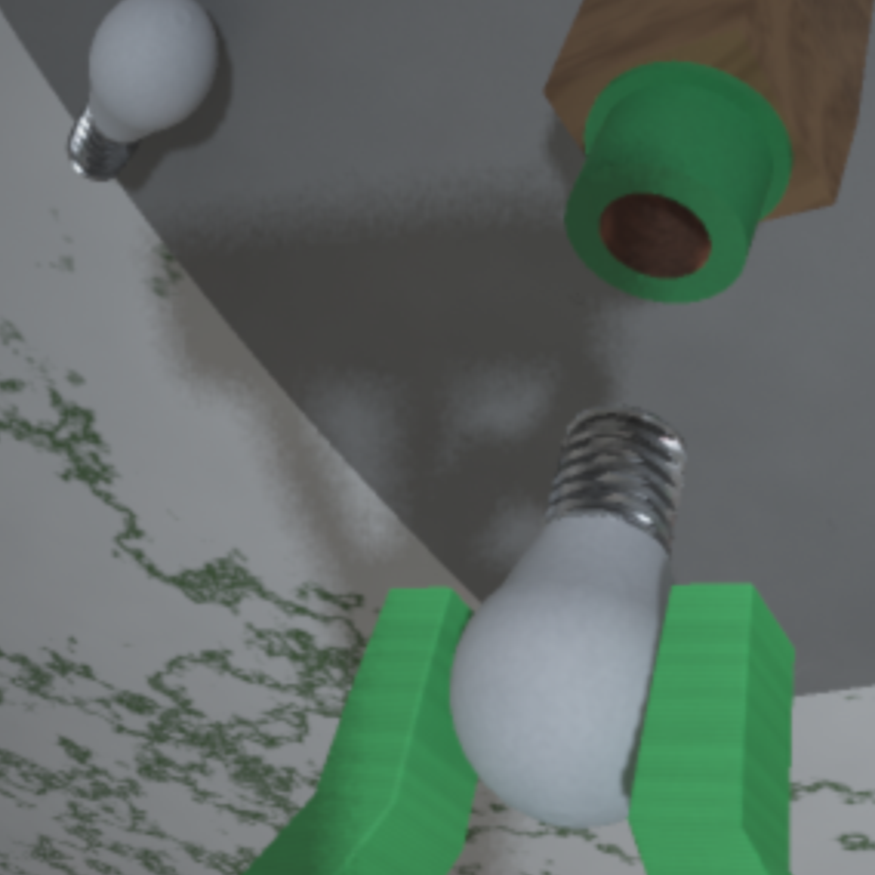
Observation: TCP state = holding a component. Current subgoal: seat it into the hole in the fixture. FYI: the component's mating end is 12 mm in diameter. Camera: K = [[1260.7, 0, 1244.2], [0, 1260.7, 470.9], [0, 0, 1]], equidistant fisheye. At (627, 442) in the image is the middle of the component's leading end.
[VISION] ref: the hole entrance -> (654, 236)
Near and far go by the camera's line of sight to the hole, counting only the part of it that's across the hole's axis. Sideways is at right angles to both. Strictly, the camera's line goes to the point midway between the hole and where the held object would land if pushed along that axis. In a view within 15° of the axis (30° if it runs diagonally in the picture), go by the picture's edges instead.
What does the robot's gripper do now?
Swing the component's back end 2.6° left, pivoting on its leading end. Move the component 4.0 mm left and 2.9 mm away from the camera. Then slide it straight in.
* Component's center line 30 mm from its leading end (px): (569, 747)
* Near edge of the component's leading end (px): (639, 406)
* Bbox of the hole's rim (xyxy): [599, 192, 711, 278]
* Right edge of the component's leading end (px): (686, 458)
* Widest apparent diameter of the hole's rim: 116 px
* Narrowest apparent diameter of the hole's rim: 81 px
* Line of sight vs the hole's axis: 47.9°
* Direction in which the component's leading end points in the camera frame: [-0.10, -0.81, 0.58]
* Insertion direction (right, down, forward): [-0.04, -0.81, 0.58]
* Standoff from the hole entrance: 27.3 mm
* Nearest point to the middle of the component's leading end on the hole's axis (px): (583, 445)
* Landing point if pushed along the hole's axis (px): (695, 231)
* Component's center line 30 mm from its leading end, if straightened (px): (551, 747)
